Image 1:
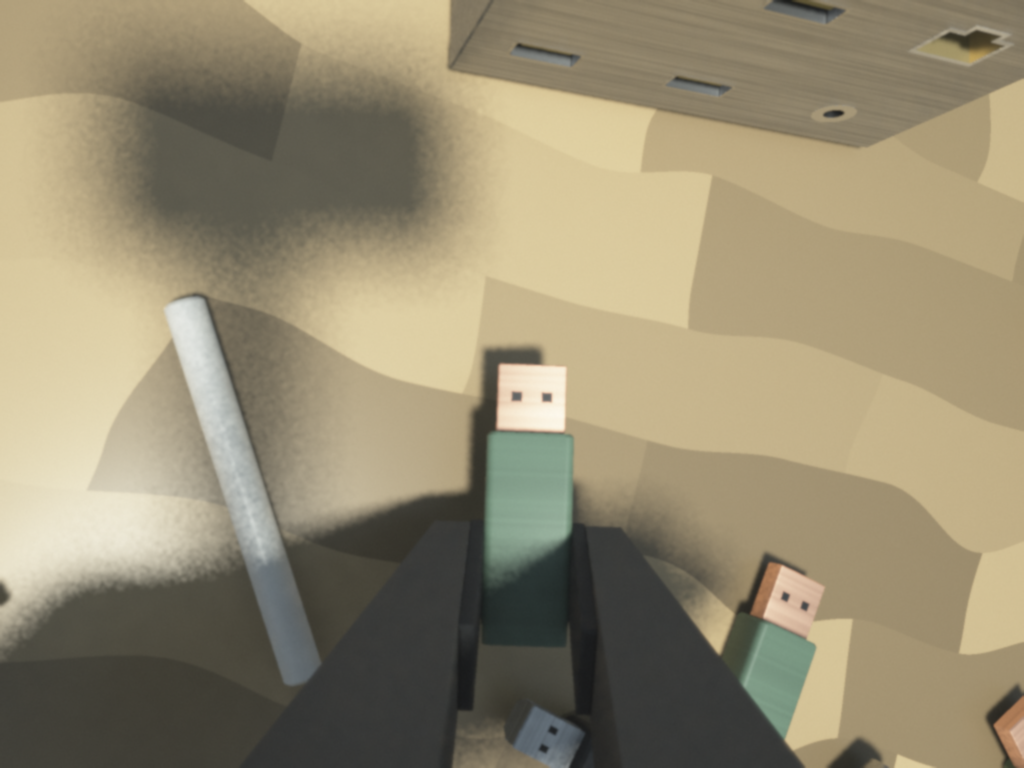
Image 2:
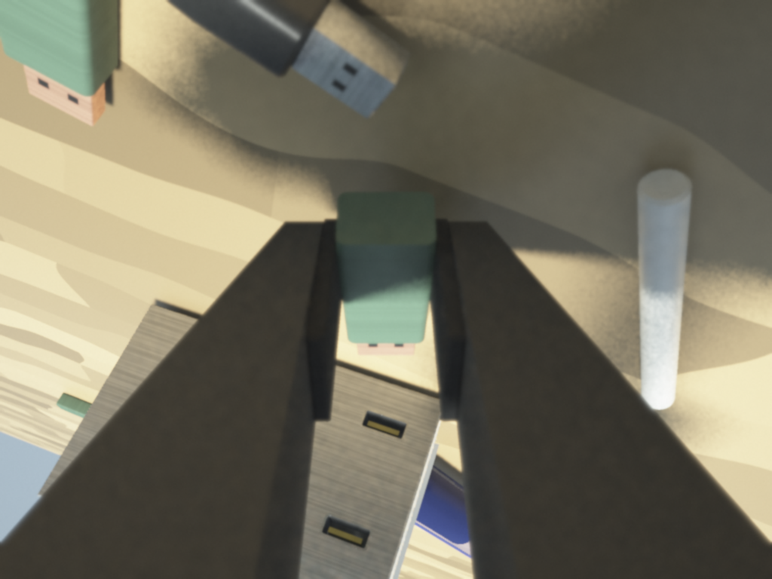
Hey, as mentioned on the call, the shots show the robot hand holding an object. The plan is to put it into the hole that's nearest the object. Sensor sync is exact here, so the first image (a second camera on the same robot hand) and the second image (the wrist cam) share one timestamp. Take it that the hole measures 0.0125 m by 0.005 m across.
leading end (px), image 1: (532, 365)
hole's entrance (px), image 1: (545, 55)
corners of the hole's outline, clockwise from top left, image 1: (517, 42), (582, 55), (571, 67), (508, 54)
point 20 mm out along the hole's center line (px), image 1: (541, 162)
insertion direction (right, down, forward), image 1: [0.04, -1.00, 0.07]
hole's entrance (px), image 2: (384, 424)
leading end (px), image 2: (385, 346)
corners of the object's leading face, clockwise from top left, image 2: (358, 336), (413, 336), (414, 355), (357, 355)
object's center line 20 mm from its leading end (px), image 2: (385, 303)
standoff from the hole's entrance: 57.1 mm
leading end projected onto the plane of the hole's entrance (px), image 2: (384, 424)
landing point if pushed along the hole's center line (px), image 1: (545, 55)
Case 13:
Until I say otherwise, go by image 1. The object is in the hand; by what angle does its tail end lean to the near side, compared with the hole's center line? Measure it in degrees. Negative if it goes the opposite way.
1
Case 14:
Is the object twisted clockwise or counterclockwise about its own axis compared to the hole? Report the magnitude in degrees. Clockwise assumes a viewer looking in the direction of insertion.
19° counterclockwise
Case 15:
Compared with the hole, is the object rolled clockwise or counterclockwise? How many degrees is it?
19° counterclockwise
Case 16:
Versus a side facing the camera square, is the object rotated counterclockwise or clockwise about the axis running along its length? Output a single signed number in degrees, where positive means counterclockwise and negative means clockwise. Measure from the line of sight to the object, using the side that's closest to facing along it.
-1
